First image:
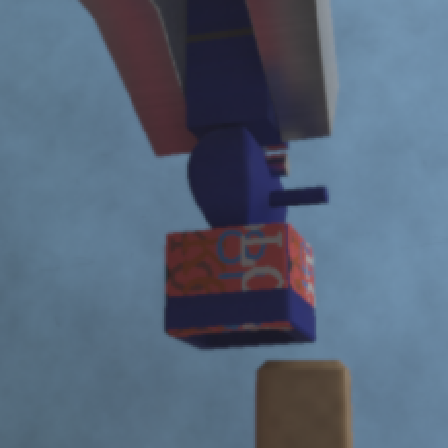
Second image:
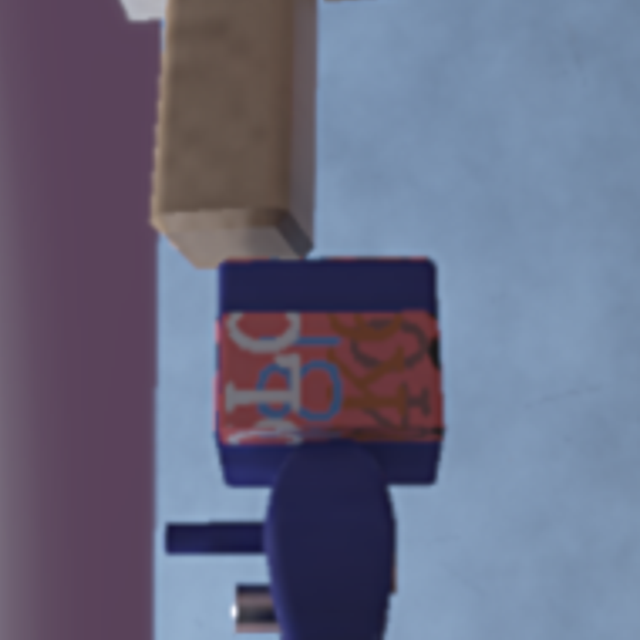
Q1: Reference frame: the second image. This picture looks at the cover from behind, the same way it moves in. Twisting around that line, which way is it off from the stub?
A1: Clockwise.
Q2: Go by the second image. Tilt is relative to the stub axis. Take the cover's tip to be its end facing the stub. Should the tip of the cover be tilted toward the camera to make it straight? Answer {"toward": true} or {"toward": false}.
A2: {"toward": true}
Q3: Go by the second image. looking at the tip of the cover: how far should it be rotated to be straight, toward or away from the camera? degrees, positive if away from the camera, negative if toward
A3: -3°
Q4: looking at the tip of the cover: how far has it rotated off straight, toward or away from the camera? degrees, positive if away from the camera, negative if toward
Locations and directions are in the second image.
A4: +3°
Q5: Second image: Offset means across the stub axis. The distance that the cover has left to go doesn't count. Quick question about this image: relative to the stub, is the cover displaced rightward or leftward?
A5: It's displaced rightward.
